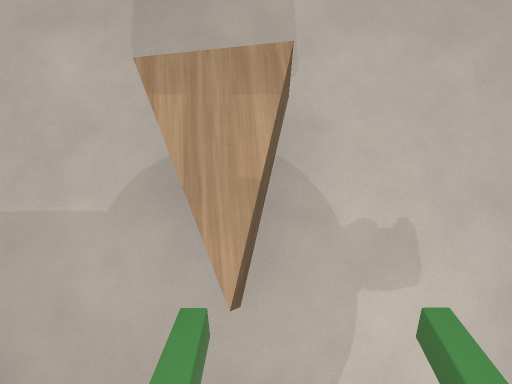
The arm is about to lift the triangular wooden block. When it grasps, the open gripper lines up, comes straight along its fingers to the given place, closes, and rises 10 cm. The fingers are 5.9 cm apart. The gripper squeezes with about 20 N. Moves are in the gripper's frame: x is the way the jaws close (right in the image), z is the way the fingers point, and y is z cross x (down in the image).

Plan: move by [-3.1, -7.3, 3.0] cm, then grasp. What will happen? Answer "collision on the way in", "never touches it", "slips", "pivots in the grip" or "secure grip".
never touches it

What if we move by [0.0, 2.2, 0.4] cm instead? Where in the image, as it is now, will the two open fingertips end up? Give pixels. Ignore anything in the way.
[216, 366] and [402, 368]

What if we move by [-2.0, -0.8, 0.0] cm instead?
[134, 301] and [347, 300]

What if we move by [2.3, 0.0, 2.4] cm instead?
[284, 271] and [457, 270]
